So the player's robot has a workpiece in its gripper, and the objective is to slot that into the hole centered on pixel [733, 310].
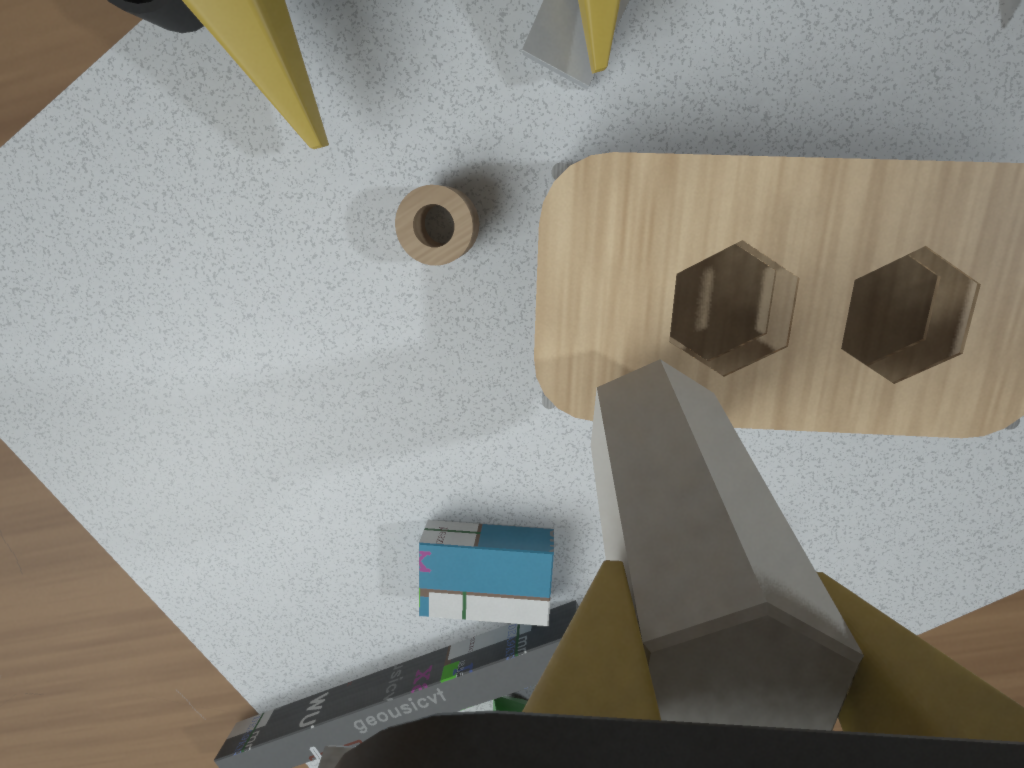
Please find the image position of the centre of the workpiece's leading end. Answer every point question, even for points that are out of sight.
(650, 417)
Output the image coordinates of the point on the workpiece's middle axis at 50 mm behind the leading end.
(685, 525)
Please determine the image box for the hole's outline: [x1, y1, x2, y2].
[670, 244, 798, 373]
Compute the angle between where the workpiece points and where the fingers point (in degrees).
0 degrees
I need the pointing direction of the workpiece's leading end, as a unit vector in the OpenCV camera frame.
[0.04, -0.44, 0.90]
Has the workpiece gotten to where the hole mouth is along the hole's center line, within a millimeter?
no
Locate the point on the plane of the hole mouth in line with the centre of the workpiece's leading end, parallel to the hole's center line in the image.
(644, 406)
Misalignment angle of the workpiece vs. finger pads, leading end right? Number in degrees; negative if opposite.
0
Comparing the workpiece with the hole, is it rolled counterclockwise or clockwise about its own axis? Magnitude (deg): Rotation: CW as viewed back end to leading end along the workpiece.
clockwise, 1 degree
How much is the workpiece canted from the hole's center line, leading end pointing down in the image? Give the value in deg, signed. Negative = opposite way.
-9
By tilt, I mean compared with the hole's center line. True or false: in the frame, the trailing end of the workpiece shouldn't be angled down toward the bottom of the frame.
True
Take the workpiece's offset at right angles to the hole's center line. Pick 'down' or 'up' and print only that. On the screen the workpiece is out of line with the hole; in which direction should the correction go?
up
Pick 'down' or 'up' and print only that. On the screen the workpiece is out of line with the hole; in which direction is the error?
down
